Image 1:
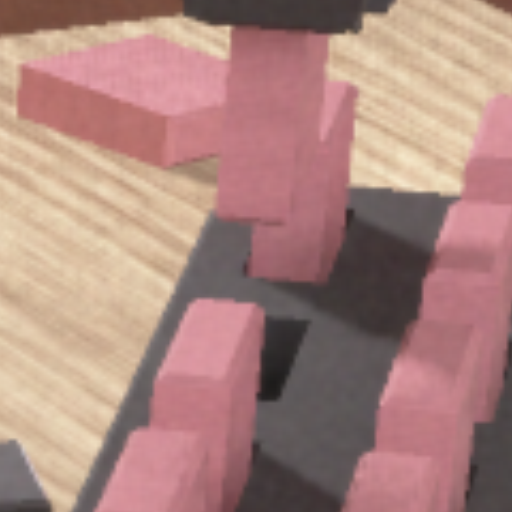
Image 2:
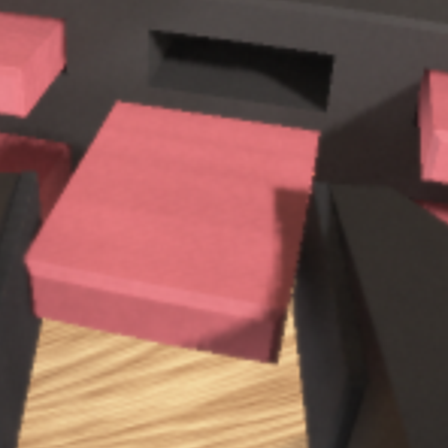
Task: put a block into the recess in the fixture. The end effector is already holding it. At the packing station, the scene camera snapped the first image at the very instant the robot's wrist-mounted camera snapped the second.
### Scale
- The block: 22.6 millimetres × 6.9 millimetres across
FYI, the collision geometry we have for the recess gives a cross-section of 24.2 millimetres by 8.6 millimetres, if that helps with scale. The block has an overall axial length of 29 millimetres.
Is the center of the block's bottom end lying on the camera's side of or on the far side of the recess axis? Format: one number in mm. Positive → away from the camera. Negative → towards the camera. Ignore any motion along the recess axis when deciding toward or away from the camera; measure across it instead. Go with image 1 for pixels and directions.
+0.3

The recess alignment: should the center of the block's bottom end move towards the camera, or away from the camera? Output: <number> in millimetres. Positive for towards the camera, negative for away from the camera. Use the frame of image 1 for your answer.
+0.3

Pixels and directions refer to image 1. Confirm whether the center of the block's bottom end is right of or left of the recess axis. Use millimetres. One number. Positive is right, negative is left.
0.0

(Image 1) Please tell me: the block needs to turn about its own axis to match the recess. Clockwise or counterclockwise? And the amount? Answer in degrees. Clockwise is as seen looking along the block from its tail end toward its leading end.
0.0°
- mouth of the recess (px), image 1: (250, 356)
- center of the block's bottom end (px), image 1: (266, 190)
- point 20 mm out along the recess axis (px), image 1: (269, 157)
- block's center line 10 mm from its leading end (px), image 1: (276, 89)
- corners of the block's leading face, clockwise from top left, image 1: (254, 155), (307, 160), (279, 226), (224, 221)
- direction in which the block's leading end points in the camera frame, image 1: [0.01, 0.88, 0.48]
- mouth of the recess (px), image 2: (238, 70)
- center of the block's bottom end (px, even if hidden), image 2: (216, 138)
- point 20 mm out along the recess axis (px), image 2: (207, 154)
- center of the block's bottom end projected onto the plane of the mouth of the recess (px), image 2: (240, 71)
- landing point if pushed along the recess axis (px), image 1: (250, 355)
